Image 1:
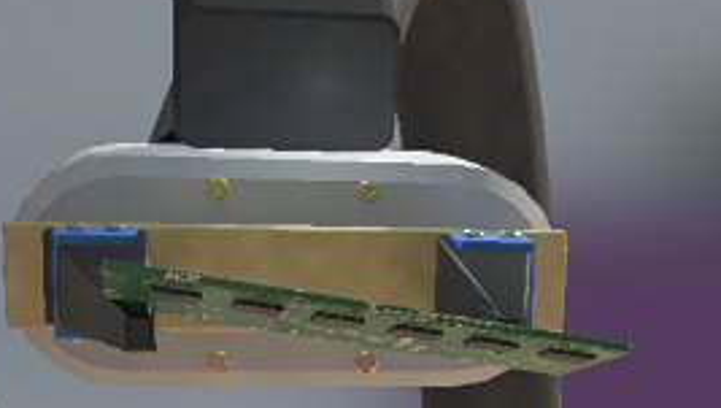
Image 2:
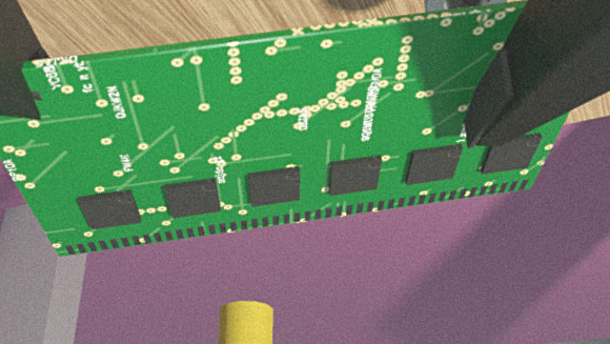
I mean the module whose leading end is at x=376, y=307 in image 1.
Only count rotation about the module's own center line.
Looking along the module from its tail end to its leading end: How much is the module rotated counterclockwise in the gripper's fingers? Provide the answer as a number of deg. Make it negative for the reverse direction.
8.4
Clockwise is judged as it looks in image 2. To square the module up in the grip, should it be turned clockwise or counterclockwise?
clockwise
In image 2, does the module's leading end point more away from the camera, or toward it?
away
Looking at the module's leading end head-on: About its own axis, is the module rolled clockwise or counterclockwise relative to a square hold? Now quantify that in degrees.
clockwise, 8.4 deg
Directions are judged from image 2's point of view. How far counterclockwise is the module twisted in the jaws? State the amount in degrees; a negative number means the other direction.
8.4
